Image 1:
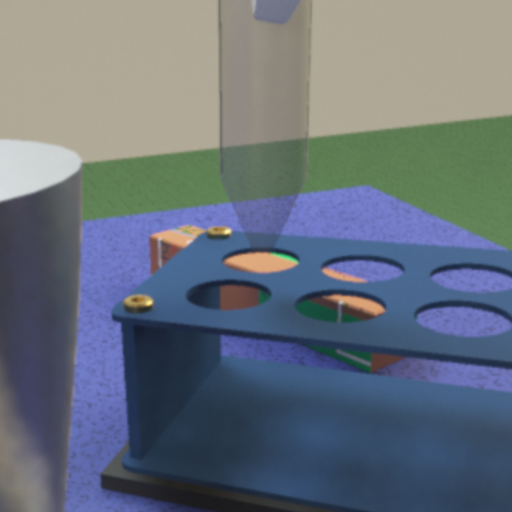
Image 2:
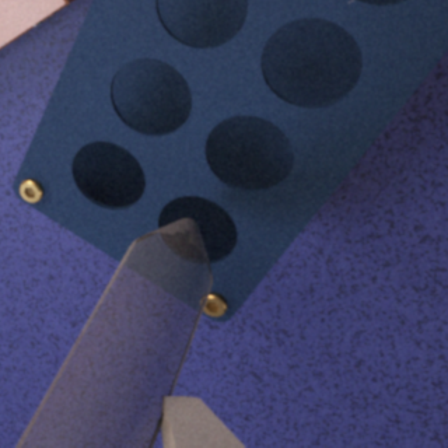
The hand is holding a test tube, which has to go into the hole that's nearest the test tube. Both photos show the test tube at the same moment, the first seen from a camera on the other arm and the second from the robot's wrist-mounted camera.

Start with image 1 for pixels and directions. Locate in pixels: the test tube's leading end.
(262, 250)
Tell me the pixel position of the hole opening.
(228, 294)
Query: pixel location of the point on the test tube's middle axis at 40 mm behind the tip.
(264, 53)
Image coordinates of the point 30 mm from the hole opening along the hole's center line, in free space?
(227, 157)
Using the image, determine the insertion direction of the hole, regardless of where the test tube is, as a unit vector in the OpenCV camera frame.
[0.06, 0.90, 0.44]
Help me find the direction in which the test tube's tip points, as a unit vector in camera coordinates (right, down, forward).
[0.06, 0.90, 0.44]
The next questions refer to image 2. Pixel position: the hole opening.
(196, 230)
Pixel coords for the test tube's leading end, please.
(188, 226)
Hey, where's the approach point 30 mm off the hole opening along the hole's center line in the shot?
(160, 312)
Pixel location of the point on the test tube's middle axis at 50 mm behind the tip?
(109, 397)
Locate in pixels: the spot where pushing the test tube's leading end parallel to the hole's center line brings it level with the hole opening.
(199, 203)
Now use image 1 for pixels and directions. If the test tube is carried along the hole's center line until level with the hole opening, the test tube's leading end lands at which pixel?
(262, 292)
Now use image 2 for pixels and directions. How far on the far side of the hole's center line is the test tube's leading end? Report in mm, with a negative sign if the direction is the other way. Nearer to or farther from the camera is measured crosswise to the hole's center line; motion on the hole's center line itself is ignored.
-7.2
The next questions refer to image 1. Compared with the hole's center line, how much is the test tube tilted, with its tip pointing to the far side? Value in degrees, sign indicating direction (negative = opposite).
0.0
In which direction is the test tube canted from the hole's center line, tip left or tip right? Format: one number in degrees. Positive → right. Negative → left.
0.0
